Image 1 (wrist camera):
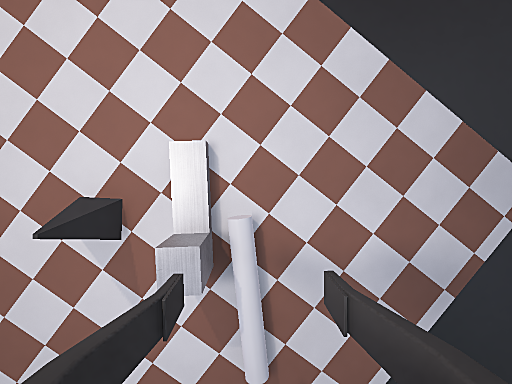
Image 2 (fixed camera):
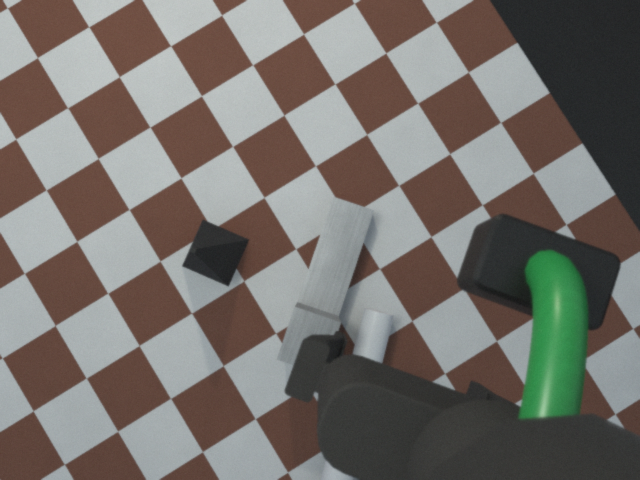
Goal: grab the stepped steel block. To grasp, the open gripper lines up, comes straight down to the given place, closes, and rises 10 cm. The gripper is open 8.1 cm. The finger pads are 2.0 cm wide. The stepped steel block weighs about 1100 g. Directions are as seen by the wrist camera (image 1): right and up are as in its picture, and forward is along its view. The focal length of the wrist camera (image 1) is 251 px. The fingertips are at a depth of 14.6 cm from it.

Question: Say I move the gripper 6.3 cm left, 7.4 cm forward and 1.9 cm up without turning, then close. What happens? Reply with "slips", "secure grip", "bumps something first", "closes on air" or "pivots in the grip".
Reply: secure grip

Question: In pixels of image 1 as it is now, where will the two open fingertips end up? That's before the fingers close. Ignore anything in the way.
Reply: (136, 234) and (229, 233)
